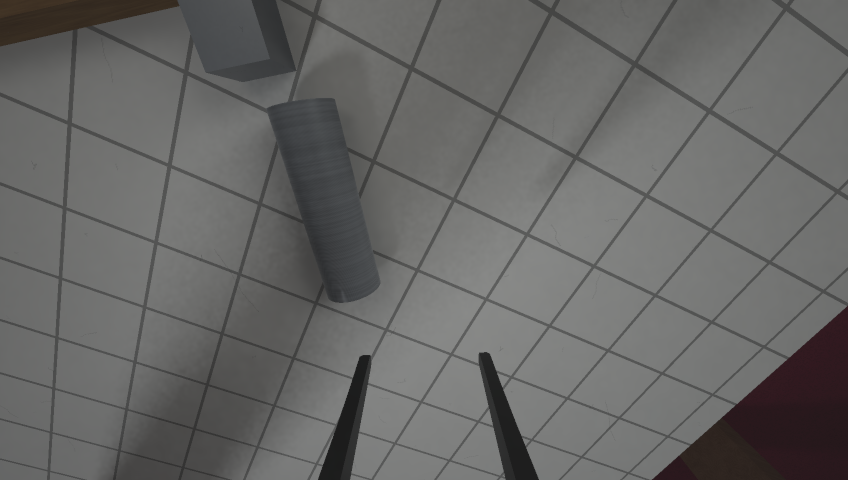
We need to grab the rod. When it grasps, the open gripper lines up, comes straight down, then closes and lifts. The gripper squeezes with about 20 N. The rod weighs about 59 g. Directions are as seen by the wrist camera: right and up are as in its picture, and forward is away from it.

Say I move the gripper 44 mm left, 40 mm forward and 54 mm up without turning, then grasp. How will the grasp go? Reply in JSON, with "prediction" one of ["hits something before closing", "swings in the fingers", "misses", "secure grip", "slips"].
{"prediction": "secure grip"}
